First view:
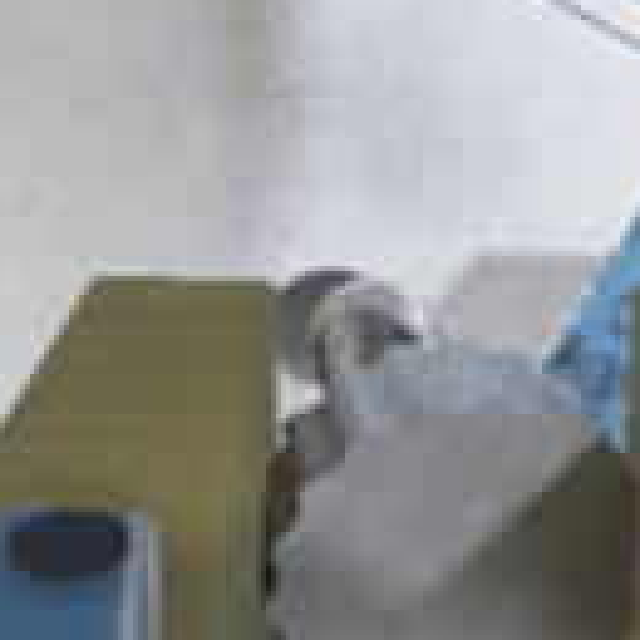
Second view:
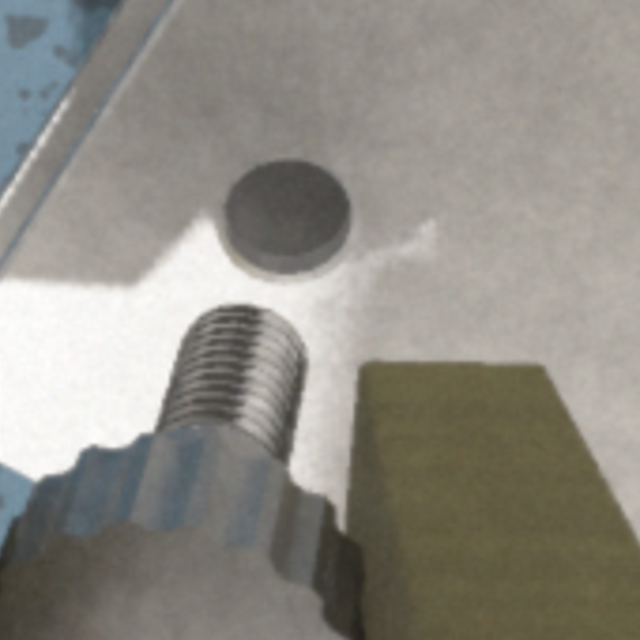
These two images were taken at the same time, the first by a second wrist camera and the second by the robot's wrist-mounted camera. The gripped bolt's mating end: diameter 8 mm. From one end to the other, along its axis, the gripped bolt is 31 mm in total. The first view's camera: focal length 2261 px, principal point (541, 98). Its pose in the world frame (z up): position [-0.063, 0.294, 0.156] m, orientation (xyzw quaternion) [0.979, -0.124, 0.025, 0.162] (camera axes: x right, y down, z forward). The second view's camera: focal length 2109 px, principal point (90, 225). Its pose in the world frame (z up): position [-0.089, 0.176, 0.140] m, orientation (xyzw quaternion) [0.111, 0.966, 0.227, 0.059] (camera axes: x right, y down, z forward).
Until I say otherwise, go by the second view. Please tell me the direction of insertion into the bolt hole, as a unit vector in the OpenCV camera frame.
[0.06, -0.45, 0.89]
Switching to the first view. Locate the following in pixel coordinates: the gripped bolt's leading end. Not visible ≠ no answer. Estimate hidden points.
(371, 335)
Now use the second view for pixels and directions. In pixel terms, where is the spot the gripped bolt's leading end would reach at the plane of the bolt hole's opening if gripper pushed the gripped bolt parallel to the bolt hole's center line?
(243, 277)
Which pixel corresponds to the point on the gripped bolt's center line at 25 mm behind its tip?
(180, 611)
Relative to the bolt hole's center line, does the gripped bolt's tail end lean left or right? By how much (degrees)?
left, 7°
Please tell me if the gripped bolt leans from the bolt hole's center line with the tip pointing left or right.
right
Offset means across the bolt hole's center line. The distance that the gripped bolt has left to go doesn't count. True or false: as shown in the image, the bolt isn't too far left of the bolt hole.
False
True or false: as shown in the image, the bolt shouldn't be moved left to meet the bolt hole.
True
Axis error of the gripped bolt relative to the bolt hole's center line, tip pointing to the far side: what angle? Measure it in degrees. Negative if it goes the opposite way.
-1
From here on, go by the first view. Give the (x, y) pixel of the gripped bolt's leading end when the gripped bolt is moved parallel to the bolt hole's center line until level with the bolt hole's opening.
(368, 271)
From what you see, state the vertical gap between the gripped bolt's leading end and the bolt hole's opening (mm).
10.0 mm
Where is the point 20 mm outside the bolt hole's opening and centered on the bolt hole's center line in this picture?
(329, 475)
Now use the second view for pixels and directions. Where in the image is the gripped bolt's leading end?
(243, 355)
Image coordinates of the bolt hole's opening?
(287, 221)
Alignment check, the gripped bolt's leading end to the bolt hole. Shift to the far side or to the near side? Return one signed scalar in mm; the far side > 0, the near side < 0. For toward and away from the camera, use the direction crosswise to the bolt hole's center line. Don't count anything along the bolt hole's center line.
-4.0
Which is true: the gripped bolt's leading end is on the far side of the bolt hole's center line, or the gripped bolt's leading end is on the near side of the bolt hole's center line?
far side
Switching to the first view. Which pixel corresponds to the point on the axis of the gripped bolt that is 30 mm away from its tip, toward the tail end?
(462, 575)
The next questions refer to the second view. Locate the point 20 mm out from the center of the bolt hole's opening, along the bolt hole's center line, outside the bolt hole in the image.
(294, 383)
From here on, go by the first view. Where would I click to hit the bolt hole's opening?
(329, 331)
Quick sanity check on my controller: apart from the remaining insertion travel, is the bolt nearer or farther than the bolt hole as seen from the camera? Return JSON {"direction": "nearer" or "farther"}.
{"direction": "nearer"}
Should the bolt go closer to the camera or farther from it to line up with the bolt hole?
Farther
